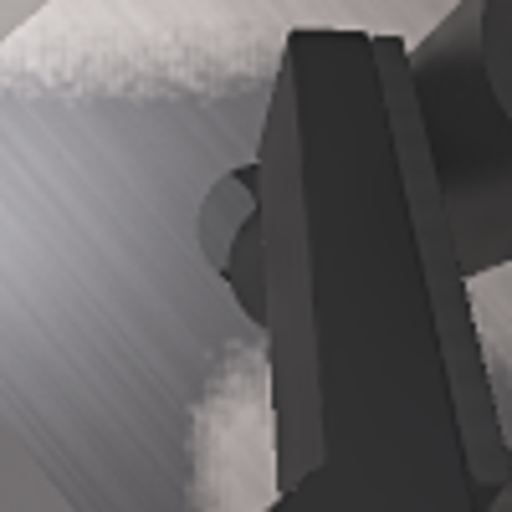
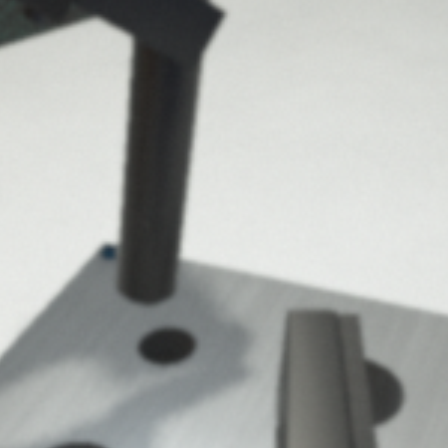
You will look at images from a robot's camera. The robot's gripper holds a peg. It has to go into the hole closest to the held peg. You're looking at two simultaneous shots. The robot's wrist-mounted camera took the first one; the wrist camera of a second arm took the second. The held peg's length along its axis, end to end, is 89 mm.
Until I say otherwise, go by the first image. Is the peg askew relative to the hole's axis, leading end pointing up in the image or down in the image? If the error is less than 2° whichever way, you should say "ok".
Down

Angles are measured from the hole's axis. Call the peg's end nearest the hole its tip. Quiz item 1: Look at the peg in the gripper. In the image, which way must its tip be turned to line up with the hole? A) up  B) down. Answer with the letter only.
A

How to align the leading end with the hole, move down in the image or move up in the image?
Up

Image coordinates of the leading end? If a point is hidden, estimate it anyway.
[295, 271]

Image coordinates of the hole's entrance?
[260, 227]

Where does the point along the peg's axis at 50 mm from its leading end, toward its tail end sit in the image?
[425, 183]

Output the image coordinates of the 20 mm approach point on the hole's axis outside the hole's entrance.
[297, 232]

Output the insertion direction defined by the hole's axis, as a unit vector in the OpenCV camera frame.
[0.01, 0.06, 1.00]

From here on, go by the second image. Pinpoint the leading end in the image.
[145, 293]

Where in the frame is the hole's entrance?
[166, 345]

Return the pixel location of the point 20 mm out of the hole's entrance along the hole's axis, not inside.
[161, 285]

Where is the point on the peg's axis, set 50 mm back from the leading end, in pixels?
[163, 99]

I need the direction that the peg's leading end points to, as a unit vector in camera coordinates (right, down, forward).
[-0.10, 0.82, 0.57]

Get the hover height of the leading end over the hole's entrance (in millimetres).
19 mm

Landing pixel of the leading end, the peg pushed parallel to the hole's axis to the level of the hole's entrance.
[151, 350]

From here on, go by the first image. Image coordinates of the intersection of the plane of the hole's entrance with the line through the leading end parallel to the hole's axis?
[260, 262]

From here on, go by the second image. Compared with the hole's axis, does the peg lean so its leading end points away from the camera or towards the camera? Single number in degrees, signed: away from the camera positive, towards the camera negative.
-5.0

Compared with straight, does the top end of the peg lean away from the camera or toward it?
away
